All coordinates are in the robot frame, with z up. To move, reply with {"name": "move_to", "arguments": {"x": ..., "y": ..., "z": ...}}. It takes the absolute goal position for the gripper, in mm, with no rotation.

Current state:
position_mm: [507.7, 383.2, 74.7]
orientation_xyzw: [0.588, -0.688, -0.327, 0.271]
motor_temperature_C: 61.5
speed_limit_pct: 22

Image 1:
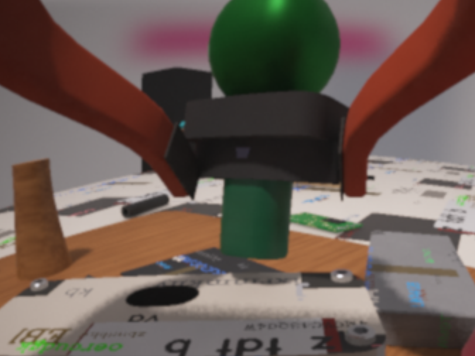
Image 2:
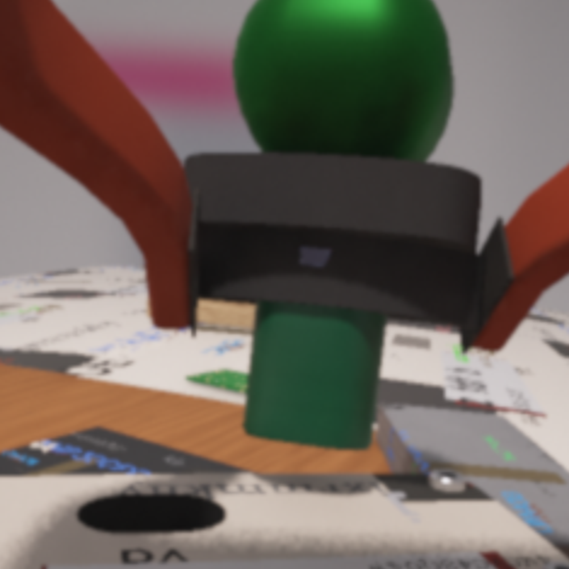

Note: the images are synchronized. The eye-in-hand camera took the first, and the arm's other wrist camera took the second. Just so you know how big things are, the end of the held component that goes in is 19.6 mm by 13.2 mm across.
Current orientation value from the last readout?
[0.588, -0.688, -0.327, 0.271]
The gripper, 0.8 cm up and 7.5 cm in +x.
{"name": "move_to", "arguments": {"x": 582.7, "y": 383.2, "z": 82.7}}
